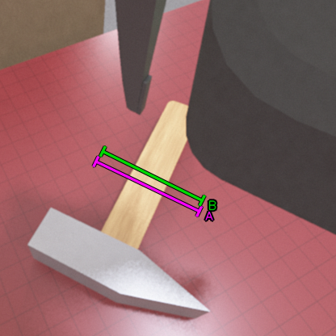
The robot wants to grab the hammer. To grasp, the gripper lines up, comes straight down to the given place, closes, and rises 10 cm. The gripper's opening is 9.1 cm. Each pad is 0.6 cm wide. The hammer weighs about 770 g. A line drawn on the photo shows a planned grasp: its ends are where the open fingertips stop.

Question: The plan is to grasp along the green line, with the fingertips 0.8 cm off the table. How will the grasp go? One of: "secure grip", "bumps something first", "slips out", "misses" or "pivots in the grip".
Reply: pivots in the grip
